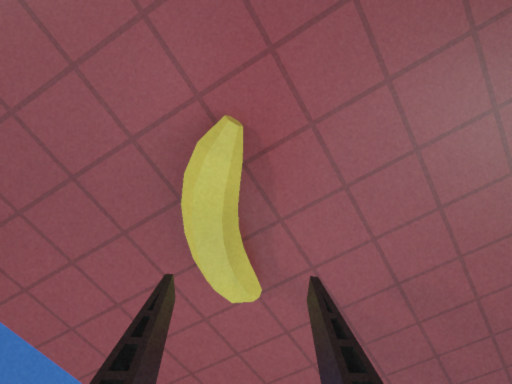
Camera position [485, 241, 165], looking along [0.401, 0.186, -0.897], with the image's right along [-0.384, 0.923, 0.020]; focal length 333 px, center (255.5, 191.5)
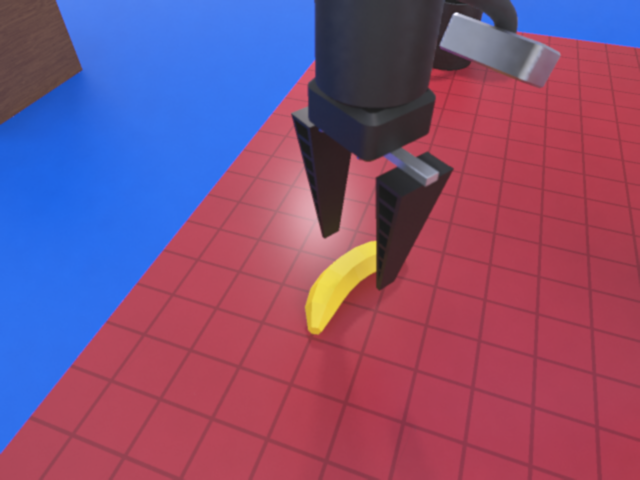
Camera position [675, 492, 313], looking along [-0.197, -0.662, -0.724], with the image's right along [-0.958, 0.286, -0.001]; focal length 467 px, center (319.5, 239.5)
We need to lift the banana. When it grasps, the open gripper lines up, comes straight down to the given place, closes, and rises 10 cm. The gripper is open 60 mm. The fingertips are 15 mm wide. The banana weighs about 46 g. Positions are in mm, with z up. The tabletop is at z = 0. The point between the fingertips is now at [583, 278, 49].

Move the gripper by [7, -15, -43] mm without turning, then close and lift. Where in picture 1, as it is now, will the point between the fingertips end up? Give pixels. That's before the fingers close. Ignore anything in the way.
[214, 235]

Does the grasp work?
Yes

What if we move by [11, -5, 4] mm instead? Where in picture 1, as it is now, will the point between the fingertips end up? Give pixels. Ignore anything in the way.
[222, 307]

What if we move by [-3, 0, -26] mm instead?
[245, 248]

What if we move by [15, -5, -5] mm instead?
[219, 299]

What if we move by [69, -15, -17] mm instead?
[173, 346]
